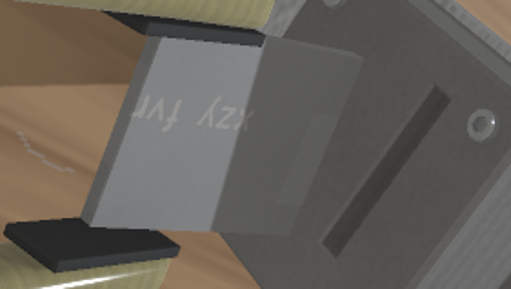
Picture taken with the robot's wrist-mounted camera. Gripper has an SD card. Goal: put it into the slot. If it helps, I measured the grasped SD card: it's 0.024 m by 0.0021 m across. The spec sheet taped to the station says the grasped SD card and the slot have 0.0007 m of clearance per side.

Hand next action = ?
Swing the SD card's tail end 9° up in the image and 4° away from the camera, pivoting on its leading end. Twist it 9° clockwise, as seen from its tail end. Move the SD card 1 mm down in the image and 1 mm towards the camera. Then slide it straight in.

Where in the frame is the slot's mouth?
(382, 172)

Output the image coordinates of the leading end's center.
(321, 145)

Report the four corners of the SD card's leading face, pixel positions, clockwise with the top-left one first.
(353, 52), (365, 59), (290, 235), (279, 227)

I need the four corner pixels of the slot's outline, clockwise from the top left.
(432, 85), (448, 99), (333, 257), (319, 241)

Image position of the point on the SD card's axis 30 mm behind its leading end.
(135, 123)

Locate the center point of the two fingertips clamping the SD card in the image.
(195, 133)

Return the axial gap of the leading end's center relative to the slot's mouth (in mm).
11 mm

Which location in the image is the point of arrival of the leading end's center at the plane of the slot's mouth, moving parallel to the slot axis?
(377, 166)

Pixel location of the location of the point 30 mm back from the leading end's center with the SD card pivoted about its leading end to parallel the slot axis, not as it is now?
(137, 76)

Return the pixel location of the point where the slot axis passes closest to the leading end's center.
(326, 152)
